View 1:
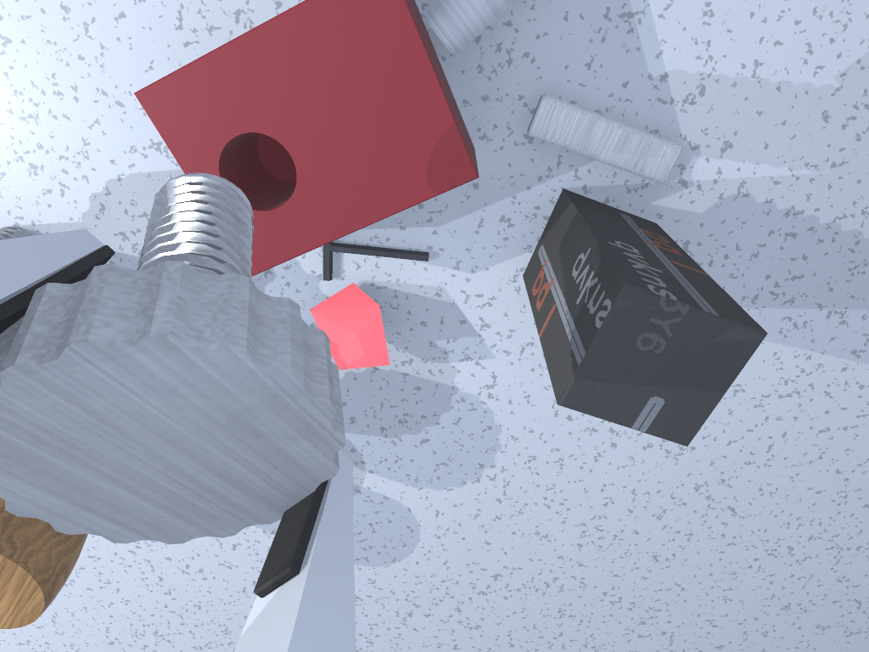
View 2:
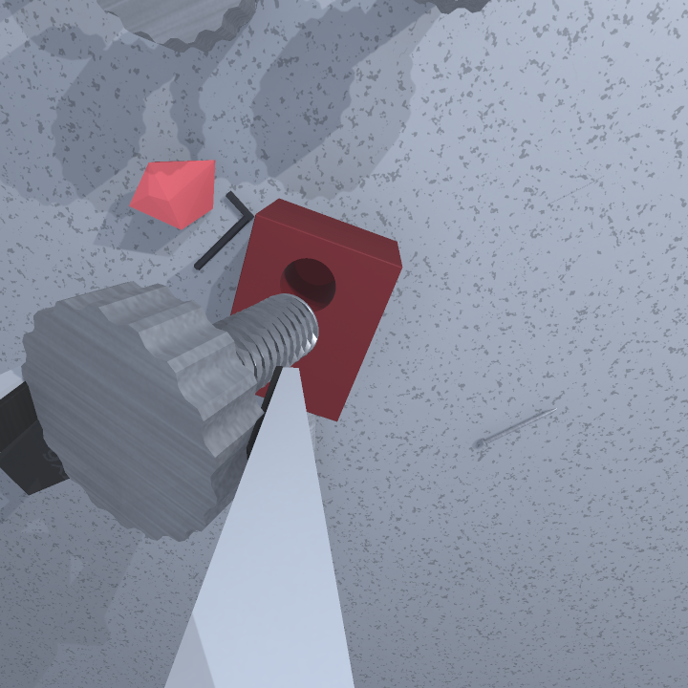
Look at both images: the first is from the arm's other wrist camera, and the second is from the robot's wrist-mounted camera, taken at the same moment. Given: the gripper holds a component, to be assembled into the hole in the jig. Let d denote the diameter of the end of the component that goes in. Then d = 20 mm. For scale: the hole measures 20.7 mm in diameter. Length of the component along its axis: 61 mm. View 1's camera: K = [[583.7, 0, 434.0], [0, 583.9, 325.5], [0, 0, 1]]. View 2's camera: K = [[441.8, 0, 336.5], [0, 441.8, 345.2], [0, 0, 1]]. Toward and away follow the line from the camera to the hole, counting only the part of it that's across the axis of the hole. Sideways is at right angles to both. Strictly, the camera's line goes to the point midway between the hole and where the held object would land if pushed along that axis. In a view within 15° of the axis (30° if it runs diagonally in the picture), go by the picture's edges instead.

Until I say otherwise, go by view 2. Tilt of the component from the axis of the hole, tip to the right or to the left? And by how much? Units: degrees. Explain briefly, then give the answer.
Tip at (290,324)
50 mm back along its center line: (158,403)
If it were straight, that would be at (245,427)
The difference has a component of 93.0 px to the left
At about 5.24 px/mm, that's 93.0 / 5.24 = 17.7 mm
Its back end leans asin(17.7 / 50) = 21° that way, so its tip points to the right
Answer: Right, 21°
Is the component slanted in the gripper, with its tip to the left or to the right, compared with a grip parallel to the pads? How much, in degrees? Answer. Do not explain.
Right, 23°
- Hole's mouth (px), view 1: (257,173)
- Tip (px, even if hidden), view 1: (205,212)
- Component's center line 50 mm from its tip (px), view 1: (178,399)
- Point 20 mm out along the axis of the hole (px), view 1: (232,192)
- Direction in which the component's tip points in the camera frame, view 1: [-0.19, -0.70, 0.69]
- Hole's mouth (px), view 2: (307,286)
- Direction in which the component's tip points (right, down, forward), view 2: [0.44, -0.35, 0.83]
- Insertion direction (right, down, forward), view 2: [0.08, -0.43, 0.90]
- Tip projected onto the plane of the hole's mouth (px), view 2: (307,286)
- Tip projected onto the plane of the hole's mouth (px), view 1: (257,173)
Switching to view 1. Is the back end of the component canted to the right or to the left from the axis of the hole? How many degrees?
Right, 13°
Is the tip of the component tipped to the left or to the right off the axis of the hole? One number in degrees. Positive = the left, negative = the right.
13
